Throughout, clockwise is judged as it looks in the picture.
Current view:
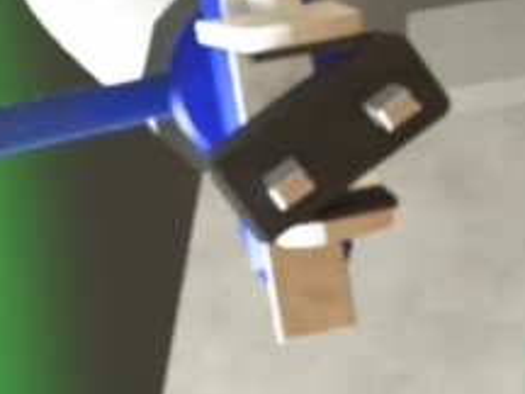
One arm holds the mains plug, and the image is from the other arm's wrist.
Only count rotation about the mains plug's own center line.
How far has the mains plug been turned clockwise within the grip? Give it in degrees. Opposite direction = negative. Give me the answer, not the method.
-26

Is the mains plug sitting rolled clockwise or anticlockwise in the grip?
Anticlockwise
